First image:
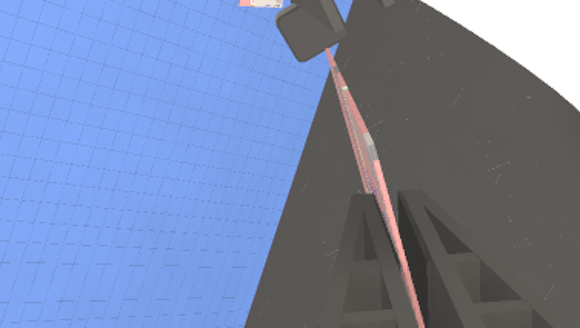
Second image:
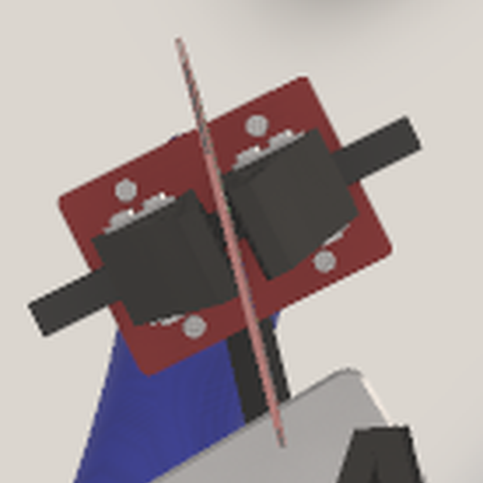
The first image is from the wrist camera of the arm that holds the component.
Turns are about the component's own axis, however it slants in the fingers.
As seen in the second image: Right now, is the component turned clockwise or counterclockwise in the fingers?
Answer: clockwise

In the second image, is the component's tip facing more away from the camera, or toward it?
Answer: toward

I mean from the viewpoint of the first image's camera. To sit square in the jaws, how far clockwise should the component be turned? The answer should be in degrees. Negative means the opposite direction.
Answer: 12

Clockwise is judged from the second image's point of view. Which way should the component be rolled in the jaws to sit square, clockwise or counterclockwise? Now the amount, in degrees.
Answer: counterclockwise, 12 degrees
